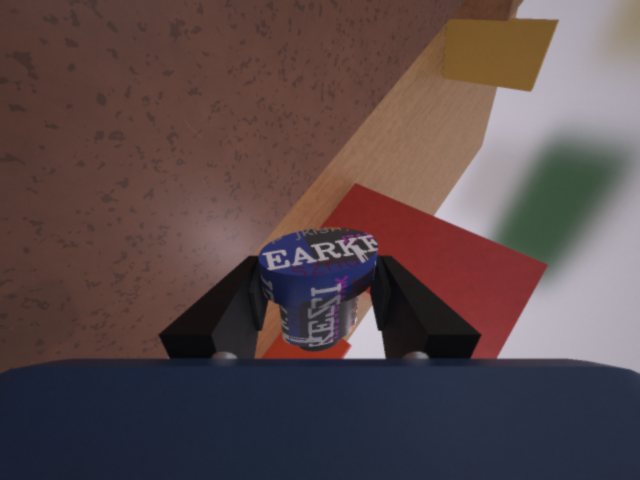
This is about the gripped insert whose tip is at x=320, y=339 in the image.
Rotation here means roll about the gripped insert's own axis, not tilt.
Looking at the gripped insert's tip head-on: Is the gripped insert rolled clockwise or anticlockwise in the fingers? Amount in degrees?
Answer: 17° clockwise

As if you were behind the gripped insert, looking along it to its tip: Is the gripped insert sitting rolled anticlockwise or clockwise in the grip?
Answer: Anticlockwise
